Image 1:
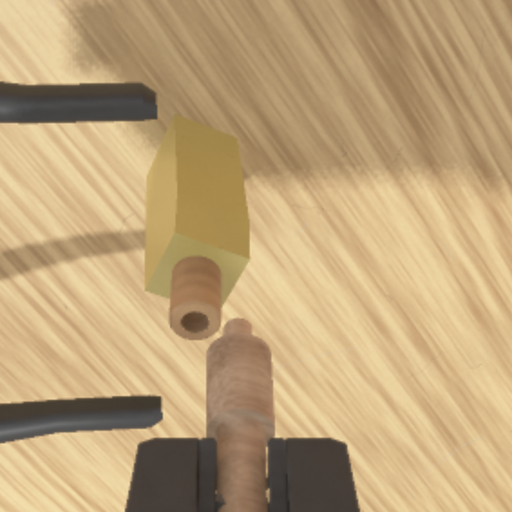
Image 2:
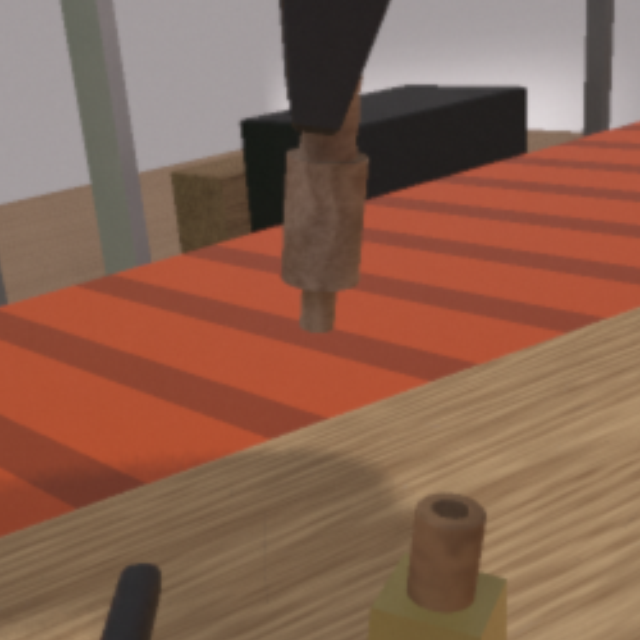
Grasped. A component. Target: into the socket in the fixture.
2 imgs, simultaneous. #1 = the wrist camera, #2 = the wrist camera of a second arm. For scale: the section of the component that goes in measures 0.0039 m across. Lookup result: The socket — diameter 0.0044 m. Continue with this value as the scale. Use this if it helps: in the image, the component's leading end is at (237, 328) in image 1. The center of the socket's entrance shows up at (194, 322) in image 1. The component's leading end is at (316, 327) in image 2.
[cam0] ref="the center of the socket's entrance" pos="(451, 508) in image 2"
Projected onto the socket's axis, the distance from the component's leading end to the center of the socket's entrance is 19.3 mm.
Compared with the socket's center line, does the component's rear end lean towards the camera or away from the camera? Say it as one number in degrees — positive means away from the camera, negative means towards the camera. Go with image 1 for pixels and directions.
1
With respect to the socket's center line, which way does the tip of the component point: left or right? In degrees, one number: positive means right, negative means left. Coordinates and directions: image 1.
-1
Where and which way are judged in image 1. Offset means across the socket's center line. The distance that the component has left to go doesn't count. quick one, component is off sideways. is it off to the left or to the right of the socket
to the right
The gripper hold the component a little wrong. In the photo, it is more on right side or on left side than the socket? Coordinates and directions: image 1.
Right side
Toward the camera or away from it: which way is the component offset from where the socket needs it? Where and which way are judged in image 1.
Toward
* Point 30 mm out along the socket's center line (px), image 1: (189, 469)
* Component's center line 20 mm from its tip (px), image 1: (240, 440)
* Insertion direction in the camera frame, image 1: [-0.01, -0.64, 0.77]
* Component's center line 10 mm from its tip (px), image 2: (322, 239)
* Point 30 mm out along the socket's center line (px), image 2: (483, 255)
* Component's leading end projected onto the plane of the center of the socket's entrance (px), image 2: (308, 478)
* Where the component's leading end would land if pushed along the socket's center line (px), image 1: (237, 240)
